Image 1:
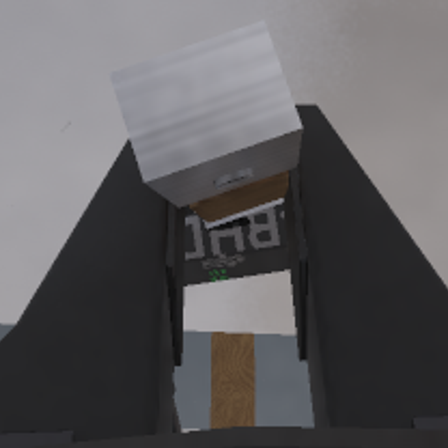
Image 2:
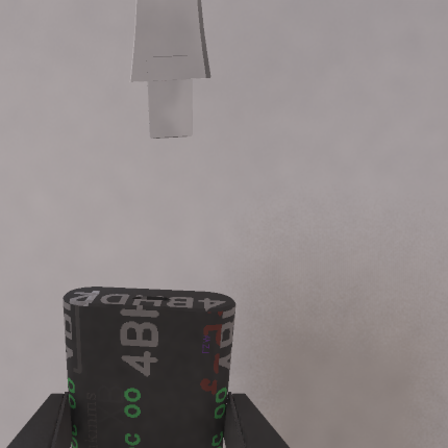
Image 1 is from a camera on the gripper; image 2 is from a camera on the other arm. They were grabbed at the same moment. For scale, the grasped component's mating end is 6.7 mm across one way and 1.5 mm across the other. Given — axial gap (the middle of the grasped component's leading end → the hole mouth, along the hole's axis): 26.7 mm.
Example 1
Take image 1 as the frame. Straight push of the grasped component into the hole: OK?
Not yet. Tilt the grasped component's back end 2 degrees right and 6 degrees up in the image, pivoting on its tip. Twist it 10 degrees clockwise, as seen from its back end. Shift the grasped component 2.9 mm left and 1.5 mm up in the image. Then guide it straight in.
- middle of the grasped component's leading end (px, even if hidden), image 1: x=247, y=201
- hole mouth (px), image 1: x=228, y=221
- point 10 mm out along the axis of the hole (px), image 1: x=227, y=211
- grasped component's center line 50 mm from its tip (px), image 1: x=228, y=156
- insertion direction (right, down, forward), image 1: [0.01, 0.31, 0.95]
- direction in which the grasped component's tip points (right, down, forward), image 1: [0.05, 0.21, 0.98]
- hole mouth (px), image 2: x=152, y=298
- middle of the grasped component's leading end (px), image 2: x=170, y=137
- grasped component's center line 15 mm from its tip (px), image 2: x=168, y=20
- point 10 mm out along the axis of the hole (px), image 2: x=153, y=242
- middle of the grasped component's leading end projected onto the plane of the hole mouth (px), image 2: x=165, y=301
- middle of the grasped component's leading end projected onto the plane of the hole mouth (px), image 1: x=246, y=231
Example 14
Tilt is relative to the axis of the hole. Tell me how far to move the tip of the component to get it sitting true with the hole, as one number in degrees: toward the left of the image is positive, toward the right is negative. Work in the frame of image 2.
3°
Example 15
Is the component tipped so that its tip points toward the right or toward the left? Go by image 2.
Its tip points toward the right.
